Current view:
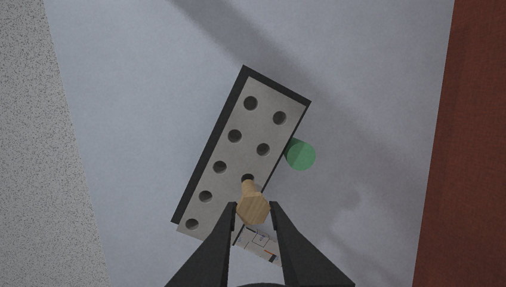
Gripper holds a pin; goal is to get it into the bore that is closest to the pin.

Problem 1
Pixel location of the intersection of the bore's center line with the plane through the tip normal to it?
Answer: [248, 182]
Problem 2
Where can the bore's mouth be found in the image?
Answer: [248, 179]
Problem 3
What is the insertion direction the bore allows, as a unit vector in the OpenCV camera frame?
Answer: [-0.07, -0.22, 0.97]
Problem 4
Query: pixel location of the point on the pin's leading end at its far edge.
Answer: [248, 191]
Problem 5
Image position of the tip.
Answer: [248, 185]
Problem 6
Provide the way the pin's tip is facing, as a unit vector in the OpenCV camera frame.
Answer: [-0.10, -0.16, 0.98]
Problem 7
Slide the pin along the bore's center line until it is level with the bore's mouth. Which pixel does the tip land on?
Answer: [247, 182]
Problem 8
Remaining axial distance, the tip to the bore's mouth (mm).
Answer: Unclear at this size: probably 1 to 24 mm. A closer look would settle it.
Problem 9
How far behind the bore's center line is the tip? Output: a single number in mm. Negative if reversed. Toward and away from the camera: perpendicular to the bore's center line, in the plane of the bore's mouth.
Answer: 3
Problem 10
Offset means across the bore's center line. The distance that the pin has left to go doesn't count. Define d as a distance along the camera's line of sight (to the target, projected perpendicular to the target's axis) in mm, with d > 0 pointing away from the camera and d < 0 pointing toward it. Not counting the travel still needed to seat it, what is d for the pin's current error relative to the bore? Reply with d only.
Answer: 3
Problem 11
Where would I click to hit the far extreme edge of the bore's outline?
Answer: [248, 186]
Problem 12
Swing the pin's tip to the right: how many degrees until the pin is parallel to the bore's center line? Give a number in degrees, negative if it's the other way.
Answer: 2
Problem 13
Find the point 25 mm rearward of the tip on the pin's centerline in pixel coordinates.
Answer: [250, 195]
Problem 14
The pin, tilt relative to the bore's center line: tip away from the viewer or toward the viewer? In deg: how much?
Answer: 3 degrees away
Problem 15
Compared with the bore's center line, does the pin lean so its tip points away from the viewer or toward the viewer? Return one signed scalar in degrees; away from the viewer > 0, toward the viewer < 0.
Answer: 3
